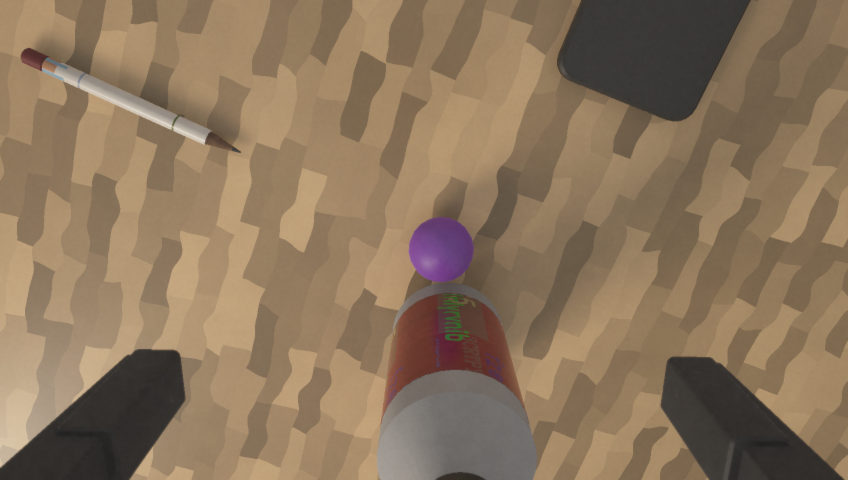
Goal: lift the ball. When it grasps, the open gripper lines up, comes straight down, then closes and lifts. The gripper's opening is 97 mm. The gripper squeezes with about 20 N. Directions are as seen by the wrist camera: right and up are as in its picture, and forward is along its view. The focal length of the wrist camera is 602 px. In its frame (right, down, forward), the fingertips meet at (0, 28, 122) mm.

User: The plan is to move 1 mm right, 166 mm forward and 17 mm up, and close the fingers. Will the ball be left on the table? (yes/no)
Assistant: yes

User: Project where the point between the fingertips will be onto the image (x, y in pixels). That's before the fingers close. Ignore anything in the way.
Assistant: (426, 262)

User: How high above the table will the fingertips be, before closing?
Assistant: 31 mm

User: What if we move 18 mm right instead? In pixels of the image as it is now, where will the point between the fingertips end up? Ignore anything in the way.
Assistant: (510, 379)

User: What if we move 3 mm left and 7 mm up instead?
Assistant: (408, 343)

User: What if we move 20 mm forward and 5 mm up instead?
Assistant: (423, 338)
